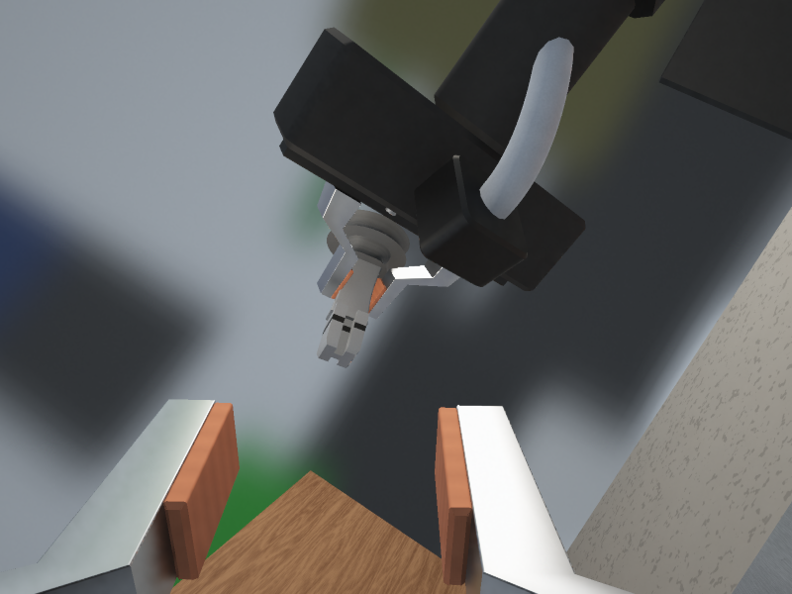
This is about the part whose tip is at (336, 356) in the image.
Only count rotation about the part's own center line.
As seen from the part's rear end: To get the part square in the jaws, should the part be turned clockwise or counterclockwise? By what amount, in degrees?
Counterclockwise, 19°

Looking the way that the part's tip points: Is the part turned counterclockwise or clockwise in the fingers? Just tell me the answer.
Clockwise
